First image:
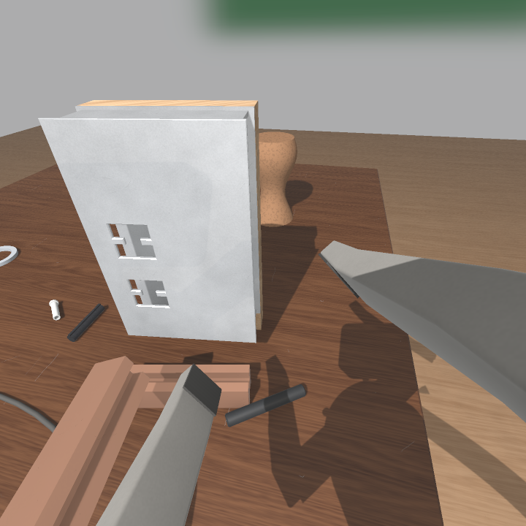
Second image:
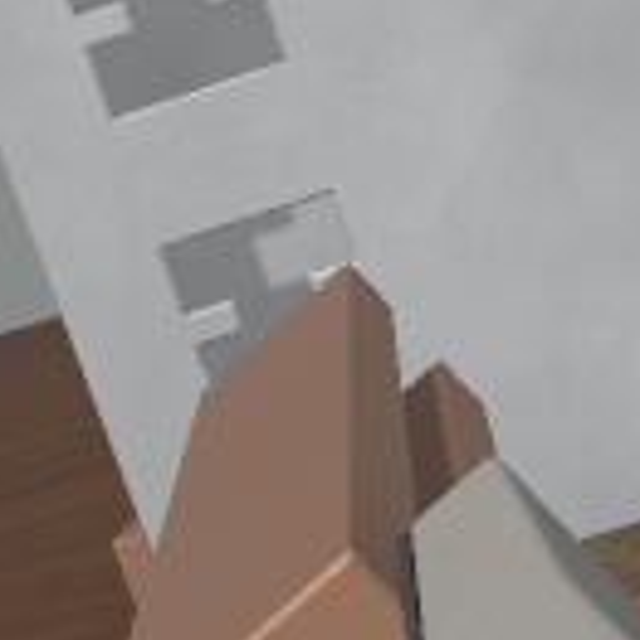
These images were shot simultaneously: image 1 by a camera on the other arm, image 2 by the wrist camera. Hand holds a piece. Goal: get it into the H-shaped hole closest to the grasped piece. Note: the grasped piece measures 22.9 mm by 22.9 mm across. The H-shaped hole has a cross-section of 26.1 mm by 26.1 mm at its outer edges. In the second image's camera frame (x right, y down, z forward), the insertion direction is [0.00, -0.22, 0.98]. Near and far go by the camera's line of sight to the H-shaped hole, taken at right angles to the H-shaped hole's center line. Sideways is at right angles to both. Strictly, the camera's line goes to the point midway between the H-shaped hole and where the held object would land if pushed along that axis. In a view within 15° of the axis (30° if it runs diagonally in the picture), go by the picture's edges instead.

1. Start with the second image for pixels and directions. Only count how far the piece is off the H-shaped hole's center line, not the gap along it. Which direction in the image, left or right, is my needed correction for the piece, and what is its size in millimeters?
Left, 10 mm

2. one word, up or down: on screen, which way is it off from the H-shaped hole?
up

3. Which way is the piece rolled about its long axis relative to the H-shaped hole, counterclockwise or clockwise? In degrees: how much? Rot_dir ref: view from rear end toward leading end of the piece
24.0 degrees counterclockwise

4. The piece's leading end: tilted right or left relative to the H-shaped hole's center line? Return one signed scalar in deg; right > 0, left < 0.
-0.1

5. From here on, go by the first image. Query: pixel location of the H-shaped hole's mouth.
(148,294)

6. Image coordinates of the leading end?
(123,370)

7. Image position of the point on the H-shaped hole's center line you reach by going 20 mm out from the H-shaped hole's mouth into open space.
(137,313)

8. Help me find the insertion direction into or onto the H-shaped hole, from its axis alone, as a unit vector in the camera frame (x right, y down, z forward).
[0.09, -0.59, 0.80]

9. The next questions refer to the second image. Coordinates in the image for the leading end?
(342,397)

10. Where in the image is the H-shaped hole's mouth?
(275,304)

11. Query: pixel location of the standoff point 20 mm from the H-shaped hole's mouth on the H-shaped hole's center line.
(270,332)

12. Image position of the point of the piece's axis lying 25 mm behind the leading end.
(342,457)

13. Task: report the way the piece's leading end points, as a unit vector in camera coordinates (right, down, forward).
[0.00, -0.22, 0.98]

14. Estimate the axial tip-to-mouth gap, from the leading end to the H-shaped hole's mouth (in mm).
65

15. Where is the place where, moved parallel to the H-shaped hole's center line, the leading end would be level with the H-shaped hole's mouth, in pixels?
(343,291)

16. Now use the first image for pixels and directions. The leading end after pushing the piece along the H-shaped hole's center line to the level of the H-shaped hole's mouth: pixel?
(162,296)

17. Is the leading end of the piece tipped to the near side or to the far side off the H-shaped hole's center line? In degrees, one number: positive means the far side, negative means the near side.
-0.1
